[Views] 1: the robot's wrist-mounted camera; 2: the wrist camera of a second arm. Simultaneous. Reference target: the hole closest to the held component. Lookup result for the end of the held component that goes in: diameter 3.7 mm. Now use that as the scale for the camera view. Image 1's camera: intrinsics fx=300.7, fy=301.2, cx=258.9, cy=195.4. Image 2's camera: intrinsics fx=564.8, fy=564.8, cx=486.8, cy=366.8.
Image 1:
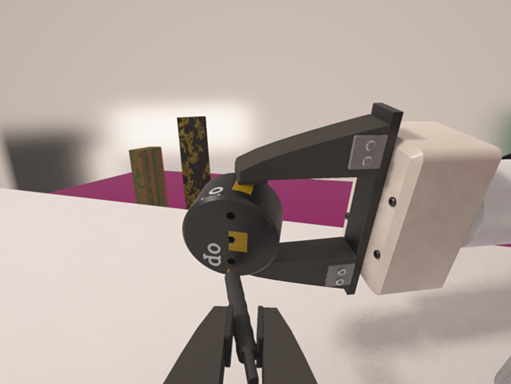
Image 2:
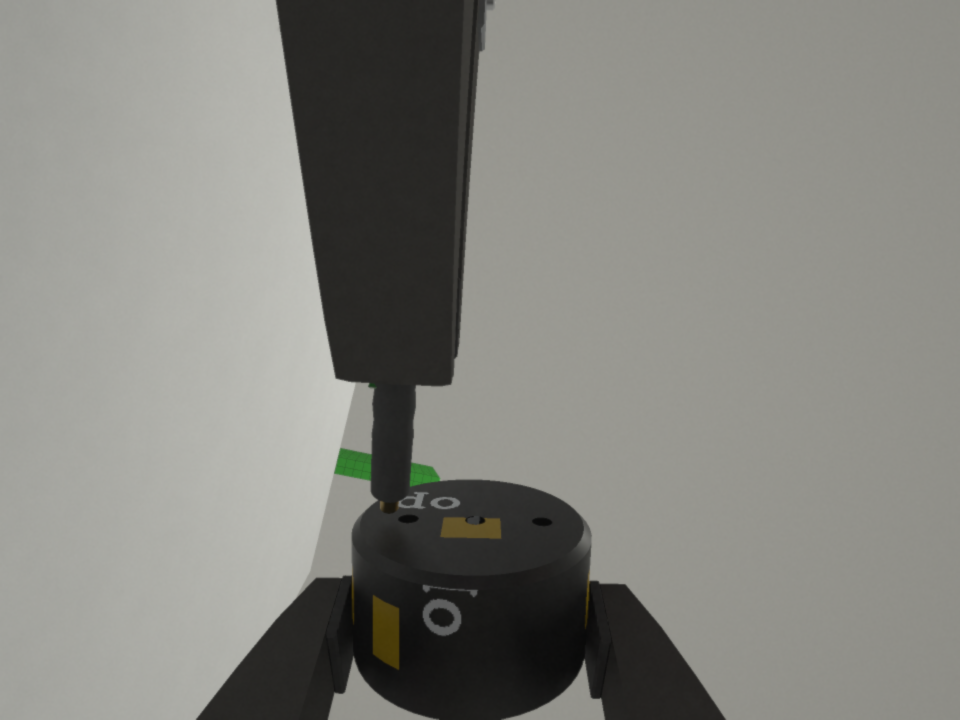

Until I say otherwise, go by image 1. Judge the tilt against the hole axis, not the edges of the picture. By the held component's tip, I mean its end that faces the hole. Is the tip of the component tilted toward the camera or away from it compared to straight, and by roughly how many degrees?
Away from the camera, 11°
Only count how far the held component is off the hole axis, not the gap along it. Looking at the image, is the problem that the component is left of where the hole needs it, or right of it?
It's right of it.
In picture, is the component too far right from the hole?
Yes
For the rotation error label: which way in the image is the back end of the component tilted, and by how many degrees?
Right, 18°
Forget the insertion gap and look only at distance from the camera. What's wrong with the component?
Too far from the camera.
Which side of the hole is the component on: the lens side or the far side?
the far side
